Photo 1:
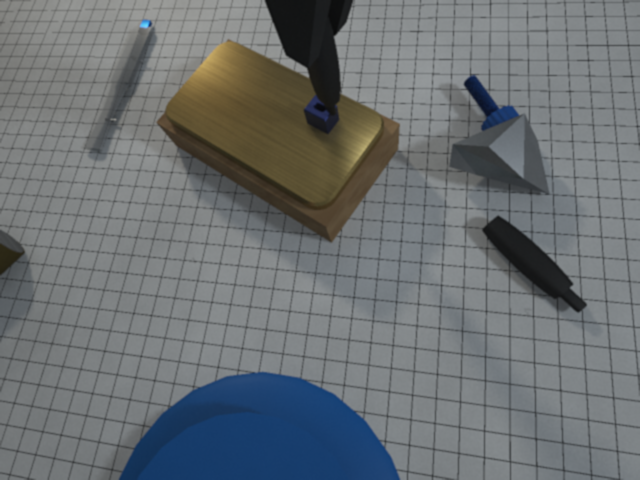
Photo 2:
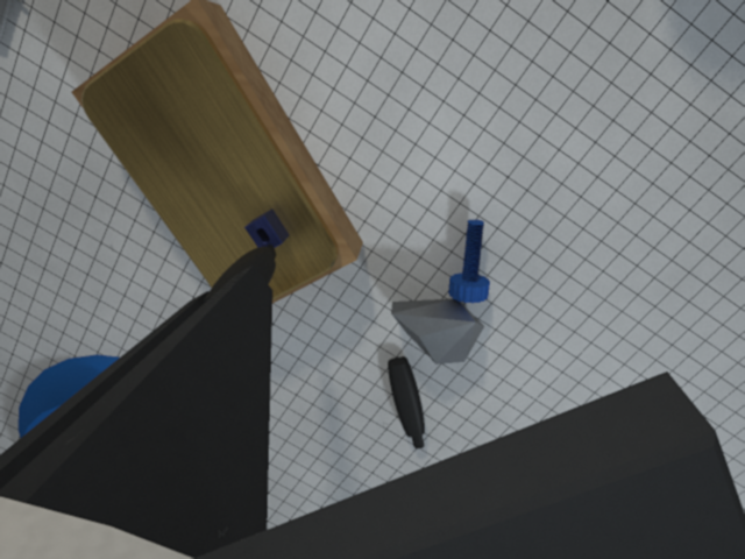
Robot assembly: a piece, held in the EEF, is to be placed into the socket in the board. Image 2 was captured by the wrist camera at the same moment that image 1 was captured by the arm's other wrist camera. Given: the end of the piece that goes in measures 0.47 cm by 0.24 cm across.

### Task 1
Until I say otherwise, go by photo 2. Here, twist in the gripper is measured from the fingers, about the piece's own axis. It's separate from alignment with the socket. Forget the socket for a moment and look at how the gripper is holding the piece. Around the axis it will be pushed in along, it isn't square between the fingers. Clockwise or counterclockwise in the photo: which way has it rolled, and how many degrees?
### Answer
clockwise, 16 degrees

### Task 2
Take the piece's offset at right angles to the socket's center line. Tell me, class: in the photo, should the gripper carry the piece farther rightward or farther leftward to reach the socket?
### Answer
It should carry it farther leftward.

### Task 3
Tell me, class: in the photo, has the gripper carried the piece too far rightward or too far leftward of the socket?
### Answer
It has carried it too far rightward.

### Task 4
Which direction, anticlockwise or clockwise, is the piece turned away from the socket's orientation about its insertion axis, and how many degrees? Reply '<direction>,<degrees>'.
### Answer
clockwise,16

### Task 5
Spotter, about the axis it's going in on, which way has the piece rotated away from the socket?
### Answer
Clockwise

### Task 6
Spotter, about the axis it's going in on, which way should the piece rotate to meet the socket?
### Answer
Counterclockwise

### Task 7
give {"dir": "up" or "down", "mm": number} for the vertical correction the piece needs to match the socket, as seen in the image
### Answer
{"dir": "up", "mm": 4.5}

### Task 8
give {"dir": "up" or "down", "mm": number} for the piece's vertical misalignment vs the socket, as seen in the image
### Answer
{"dir": "down", "mm": 4.5}
